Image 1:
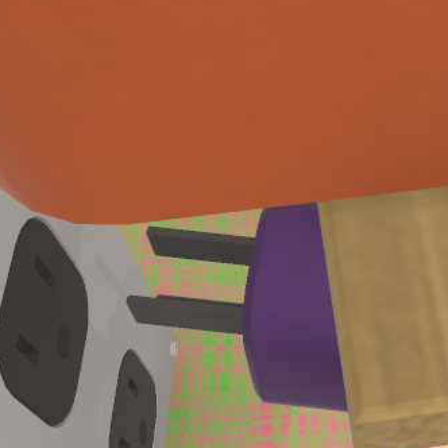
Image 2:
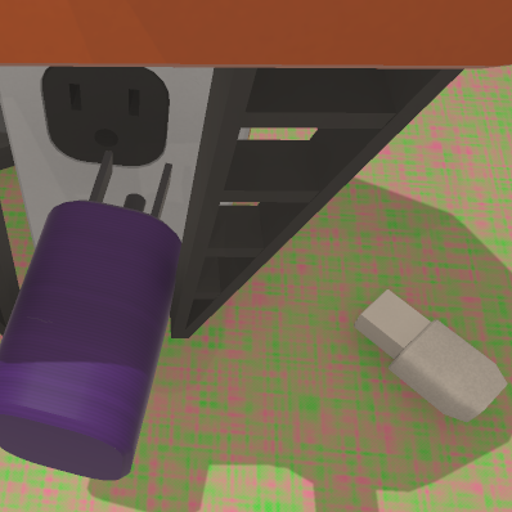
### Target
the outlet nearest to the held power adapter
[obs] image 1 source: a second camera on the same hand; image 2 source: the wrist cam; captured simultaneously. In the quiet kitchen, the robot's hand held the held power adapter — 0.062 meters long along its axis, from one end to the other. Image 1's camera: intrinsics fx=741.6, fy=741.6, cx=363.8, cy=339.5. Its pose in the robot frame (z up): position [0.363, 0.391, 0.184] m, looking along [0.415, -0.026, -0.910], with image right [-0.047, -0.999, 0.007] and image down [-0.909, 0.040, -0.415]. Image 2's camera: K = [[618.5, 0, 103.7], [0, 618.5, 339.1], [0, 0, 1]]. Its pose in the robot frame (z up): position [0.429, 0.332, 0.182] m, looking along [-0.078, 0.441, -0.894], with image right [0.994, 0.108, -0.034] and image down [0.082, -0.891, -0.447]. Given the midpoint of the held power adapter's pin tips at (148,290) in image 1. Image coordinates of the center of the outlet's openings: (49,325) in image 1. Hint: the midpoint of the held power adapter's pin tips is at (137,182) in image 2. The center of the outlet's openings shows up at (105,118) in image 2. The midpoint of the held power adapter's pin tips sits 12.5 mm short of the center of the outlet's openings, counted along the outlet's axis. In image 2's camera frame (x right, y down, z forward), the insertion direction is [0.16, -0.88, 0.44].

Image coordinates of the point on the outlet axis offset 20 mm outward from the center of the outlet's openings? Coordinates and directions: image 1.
(180,327)

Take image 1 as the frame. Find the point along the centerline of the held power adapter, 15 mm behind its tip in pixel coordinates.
(238,300)

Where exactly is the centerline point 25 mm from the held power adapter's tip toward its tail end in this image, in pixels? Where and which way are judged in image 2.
(108,277)

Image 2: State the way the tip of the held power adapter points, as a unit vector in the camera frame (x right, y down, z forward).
[0.26, -0.88, 0.40]

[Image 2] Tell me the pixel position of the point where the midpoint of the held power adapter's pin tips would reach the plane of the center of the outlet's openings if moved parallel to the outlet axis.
(145,139)

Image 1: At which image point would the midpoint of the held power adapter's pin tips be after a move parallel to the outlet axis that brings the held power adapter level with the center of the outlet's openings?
(71,289)

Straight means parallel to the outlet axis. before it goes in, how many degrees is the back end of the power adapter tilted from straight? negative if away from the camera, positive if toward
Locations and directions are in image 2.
-2°

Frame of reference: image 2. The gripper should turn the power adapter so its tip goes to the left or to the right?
So the tip goes to the left.

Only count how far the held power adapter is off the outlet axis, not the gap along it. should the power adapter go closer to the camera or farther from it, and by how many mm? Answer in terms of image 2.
closer to the camera, 4 mm

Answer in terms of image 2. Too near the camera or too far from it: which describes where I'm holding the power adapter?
Too far from it.
